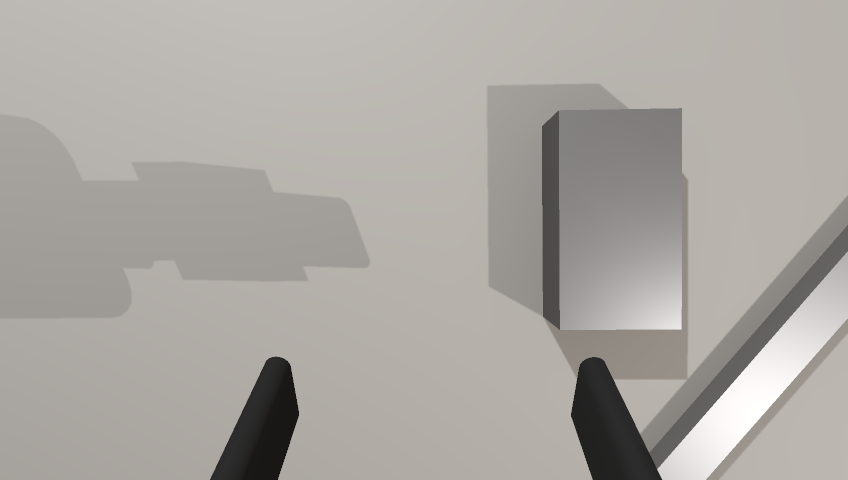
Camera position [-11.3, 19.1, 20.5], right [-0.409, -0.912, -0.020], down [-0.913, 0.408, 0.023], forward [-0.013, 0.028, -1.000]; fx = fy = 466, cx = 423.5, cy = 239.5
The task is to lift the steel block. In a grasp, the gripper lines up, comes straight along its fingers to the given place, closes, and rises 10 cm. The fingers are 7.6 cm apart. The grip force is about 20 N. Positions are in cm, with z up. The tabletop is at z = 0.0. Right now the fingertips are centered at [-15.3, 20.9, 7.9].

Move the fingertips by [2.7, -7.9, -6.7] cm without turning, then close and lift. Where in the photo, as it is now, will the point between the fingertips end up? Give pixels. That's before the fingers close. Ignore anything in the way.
[582, 197]

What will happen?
It's held firmly, and lifts cleanly.

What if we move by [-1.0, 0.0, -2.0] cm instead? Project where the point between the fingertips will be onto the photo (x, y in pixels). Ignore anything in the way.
[447, 397]

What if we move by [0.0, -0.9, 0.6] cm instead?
[464, 384]

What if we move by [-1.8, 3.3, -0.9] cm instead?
[357, 477]

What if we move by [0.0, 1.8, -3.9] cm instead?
[387, 372]

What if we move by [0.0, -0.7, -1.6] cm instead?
[455, 361]

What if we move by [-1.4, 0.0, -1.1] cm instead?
[452, 418]
